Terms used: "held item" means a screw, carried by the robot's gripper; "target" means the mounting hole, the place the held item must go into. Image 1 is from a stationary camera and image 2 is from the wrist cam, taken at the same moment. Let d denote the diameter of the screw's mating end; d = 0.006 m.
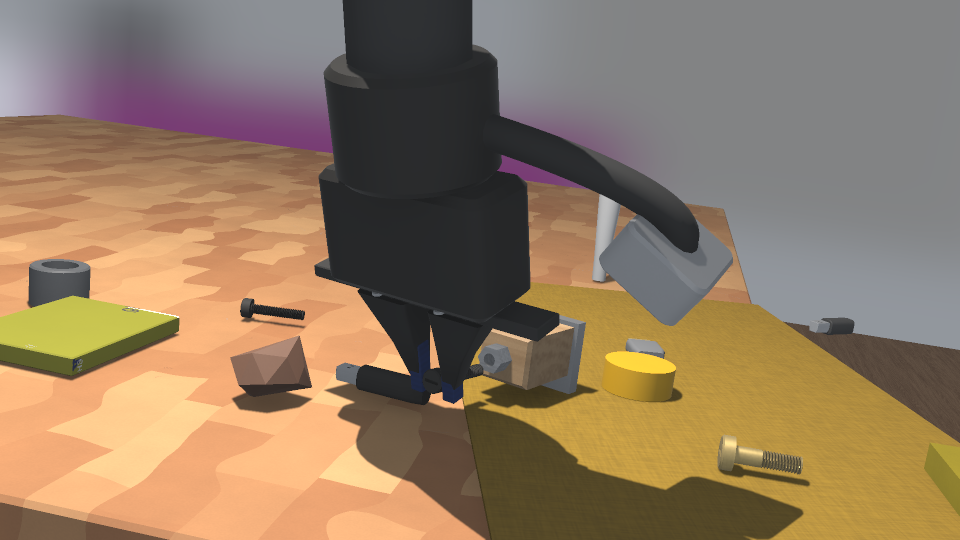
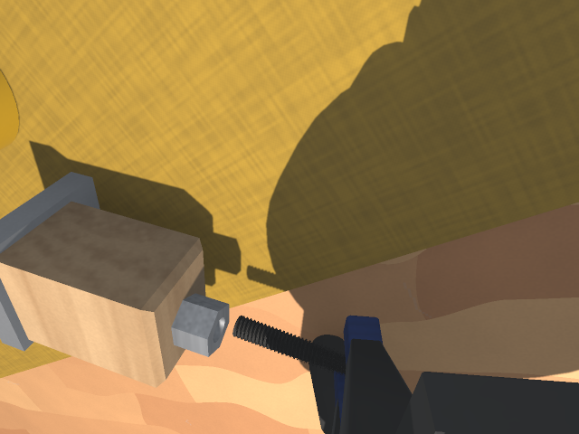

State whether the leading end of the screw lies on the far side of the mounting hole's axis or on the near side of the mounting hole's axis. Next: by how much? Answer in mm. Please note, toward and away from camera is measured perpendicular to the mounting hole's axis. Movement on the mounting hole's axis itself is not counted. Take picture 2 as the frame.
6.0 mm to the far side

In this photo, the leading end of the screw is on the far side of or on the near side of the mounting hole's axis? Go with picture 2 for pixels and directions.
far side

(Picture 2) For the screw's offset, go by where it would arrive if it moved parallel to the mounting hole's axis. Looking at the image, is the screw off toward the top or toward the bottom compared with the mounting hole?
It's off toward the top of the image.

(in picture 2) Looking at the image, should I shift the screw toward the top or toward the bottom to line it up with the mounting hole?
Shift it toward the bottom of the image.

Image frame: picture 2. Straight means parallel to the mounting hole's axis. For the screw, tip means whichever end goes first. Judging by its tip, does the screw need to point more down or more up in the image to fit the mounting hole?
down
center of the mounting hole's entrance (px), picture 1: (489, 359)
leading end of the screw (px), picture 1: (479, 369)
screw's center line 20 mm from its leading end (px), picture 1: (453, 376)
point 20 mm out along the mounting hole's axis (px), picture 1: (464, 367)
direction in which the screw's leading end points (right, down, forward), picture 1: [0.60, -0.08, 0.79]
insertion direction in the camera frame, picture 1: [0.58, -0.10, 0.81]
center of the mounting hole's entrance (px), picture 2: (219, 329)
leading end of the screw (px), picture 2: (237, 325)
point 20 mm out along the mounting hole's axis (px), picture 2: (295, 355)
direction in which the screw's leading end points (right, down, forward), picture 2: [-0.94, -0.28, 0.21]
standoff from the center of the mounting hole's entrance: 2.4 mm
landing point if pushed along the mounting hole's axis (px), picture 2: (228, 322)
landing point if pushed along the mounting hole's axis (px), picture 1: (482, 368)
